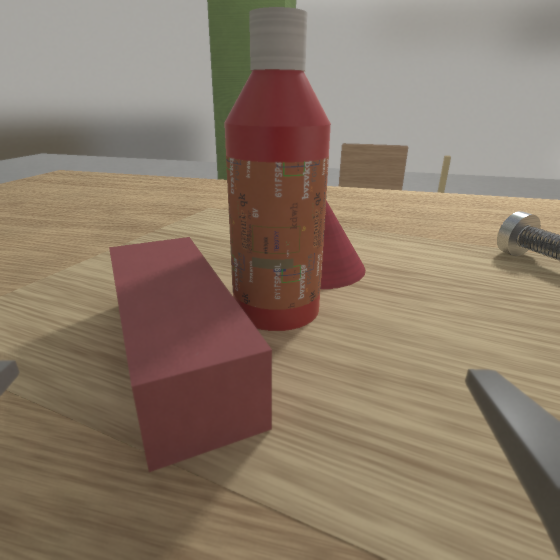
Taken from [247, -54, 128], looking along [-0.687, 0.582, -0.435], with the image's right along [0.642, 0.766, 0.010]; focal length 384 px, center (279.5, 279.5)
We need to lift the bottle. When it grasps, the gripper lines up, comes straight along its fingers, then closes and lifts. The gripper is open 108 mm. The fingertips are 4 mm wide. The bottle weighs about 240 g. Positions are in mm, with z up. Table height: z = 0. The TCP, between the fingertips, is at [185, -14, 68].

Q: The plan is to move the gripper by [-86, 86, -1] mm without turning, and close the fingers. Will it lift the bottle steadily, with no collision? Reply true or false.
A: false

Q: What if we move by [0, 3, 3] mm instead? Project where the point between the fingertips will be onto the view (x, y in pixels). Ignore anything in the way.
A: [251, 354]

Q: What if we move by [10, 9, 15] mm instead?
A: [297, 321]

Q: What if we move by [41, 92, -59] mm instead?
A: [513, 451]

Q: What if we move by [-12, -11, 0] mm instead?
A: [174, 365]

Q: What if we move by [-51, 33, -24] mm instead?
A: [238, 320]

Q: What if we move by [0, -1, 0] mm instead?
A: [237, 372]

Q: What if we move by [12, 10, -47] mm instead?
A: [298, 507]

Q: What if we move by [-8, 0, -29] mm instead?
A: [227, 437]
